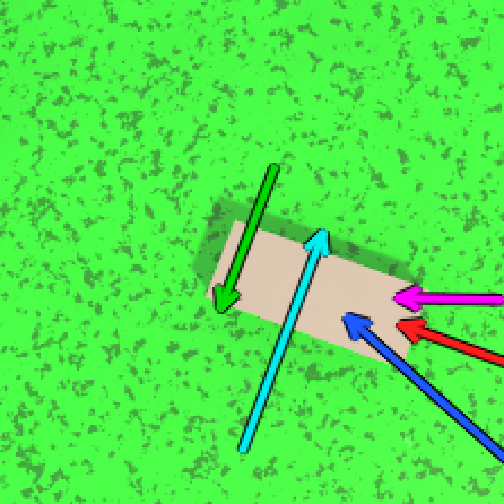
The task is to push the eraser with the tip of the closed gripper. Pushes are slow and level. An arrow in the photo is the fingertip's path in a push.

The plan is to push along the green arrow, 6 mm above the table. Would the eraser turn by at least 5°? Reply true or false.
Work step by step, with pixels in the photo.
The push goes from (274, 167) to (220, 308).
In the photo, it goes mostly down.
The center of mass is at (319, 295).
The push's line passes left of the center of mass.
Pushing down, left of the center of mass, turns it counterclockwise.
Answer: true
